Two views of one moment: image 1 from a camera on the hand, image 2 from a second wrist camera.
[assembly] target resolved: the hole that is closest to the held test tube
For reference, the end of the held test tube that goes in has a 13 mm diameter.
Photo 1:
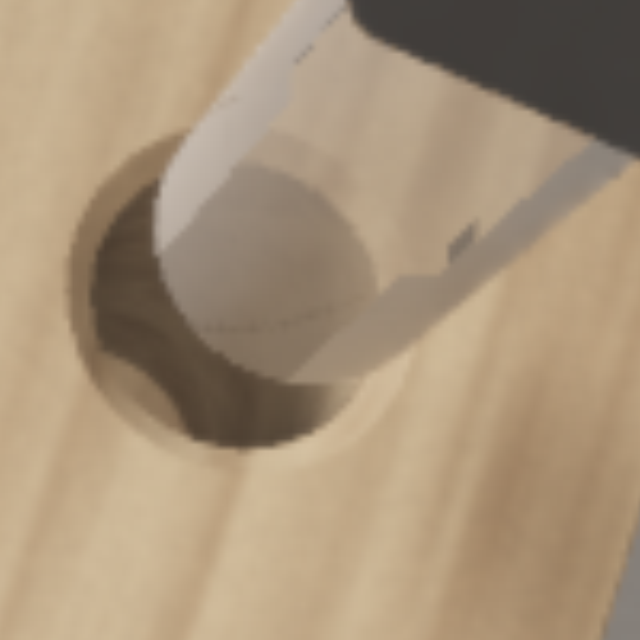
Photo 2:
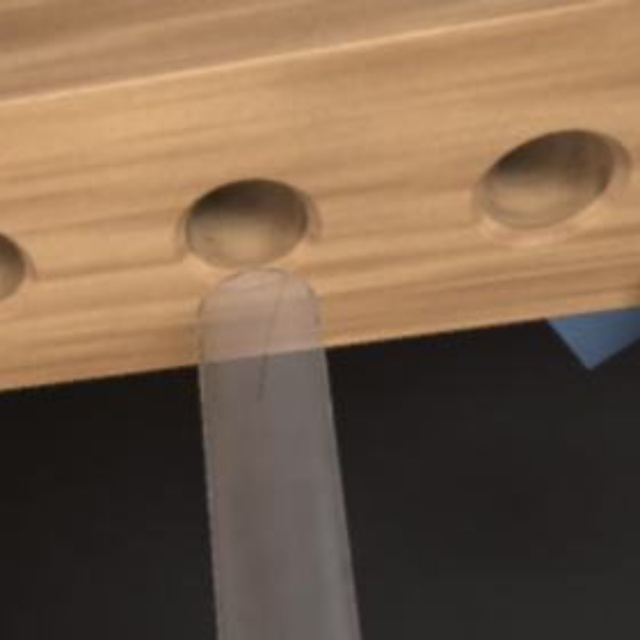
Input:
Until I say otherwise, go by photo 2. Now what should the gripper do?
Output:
It's lined up and straight, so push it straight in.
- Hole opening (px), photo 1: (244, 298)
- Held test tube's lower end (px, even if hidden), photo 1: (298, 243)
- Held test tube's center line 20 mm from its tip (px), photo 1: (417, 122)
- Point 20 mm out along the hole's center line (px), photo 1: (353, 191)
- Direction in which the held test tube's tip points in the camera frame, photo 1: [-0.36, 0.13, 0.92]
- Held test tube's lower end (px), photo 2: (256, 307)
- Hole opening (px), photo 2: (247, 236)
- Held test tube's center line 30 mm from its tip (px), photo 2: (279, 549)
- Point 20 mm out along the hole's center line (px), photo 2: (261, 383)
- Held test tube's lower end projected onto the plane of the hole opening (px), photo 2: (249, 236)
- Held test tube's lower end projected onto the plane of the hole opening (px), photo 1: (247, 294)
